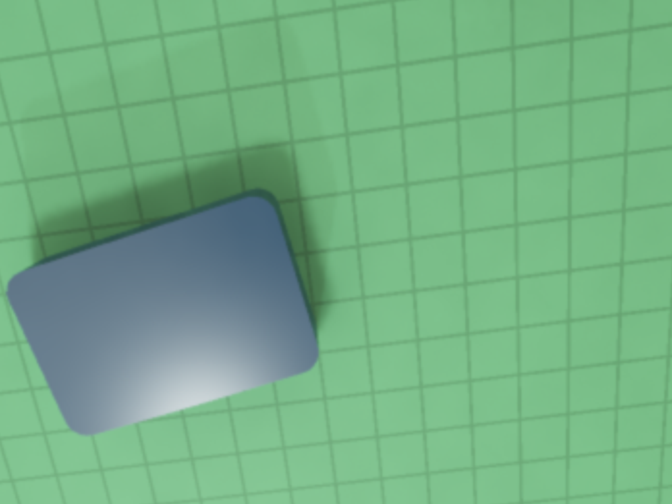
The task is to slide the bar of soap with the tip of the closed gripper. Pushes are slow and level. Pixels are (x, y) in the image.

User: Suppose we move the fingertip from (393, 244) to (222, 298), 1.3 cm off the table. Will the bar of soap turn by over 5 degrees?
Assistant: No.
